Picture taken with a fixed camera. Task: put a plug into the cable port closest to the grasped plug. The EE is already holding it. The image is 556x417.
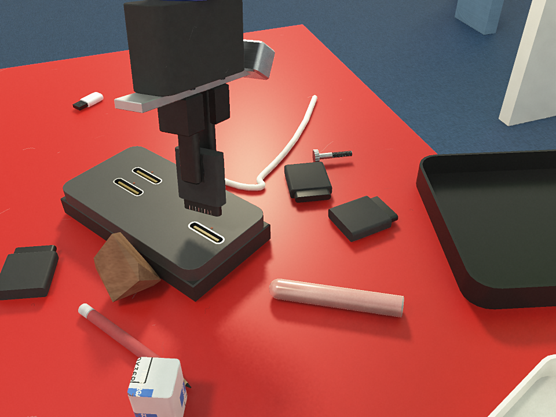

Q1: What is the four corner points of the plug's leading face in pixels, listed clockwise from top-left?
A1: [183, 208], [188, 204], [223, 213], [218, 217]
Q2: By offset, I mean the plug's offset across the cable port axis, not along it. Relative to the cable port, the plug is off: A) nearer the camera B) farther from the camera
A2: B
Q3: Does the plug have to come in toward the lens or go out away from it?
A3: in
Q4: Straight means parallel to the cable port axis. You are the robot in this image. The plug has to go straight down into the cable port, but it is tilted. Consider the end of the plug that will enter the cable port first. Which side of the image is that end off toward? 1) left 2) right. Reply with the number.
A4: 1
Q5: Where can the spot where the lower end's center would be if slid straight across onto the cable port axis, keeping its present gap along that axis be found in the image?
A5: [203, 215]
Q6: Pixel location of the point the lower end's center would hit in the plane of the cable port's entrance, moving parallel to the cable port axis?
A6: [205, 228]
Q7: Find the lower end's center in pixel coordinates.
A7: [203, 210]
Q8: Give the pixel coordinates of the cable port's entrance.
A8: [206, 232]
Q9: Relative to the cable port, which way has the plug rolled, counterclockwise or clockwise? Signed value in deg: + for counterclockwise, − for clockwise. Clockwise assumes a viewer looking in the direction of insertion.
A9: 10
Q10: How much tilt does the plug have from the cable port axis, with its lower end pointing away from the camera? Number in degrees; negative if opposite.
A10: -14
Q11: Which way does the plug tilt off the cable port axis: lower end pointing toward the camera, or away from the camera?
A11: Toward
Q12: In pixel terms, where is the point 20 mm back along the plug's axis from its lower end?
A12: [201, 186]
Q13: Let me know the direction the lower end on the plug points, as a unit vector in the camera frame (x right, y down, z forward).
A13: [0.00, 0.90, 0.43]
